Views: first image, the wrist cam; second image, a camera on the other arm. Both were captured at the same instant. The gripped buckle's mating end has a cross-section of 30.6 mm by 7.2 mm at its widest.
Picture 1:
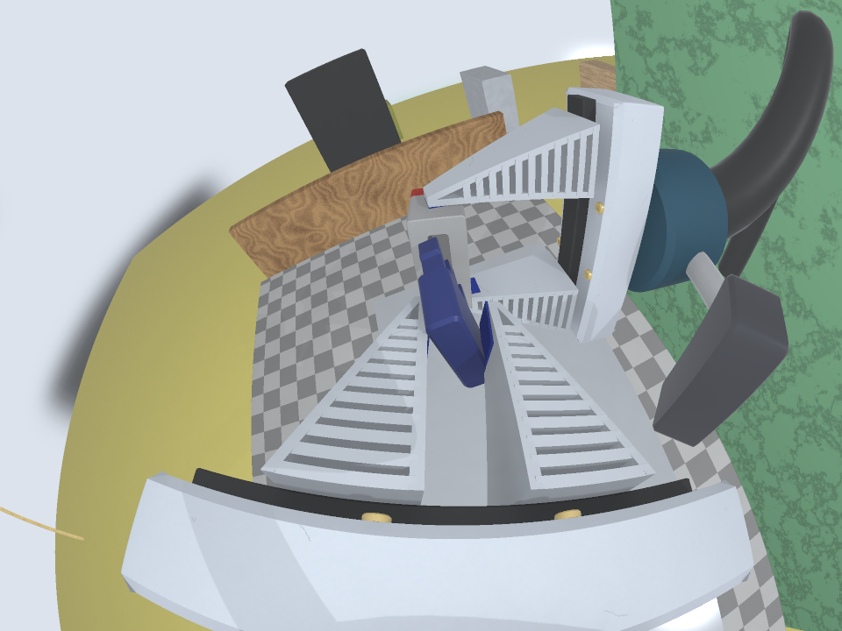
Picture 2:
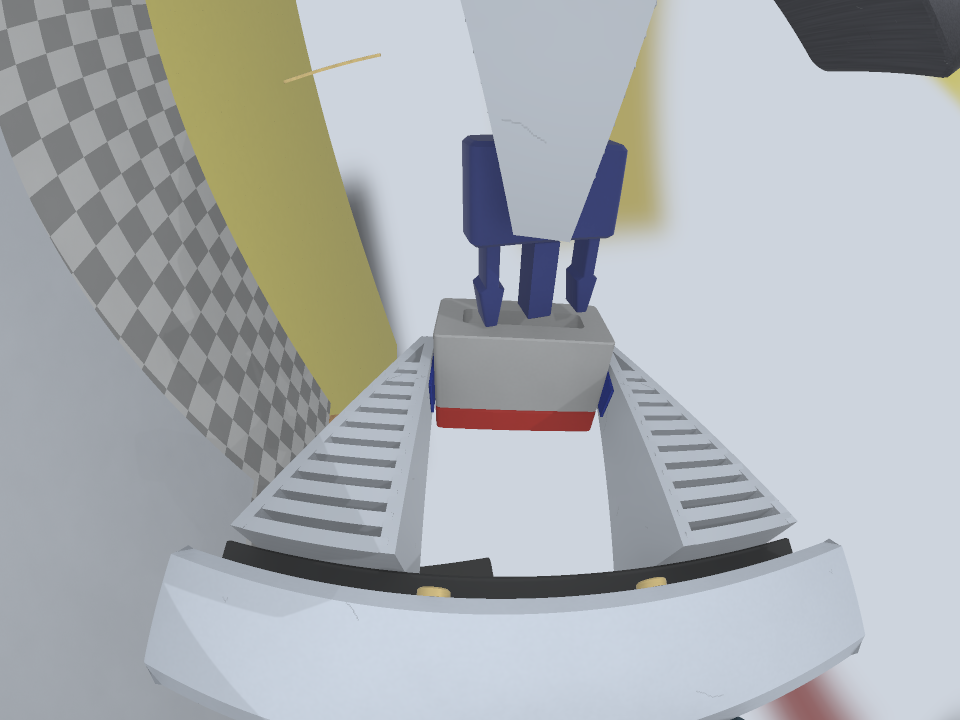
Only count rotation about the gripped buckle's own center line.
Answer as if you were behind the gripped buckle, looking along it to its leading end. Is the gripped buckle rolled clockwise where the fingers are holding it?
no

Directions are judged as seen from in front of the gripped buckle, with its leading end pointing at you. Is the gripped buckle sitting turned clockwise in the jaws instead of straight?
yes

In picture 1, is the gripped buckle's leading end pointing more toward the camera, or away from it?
away
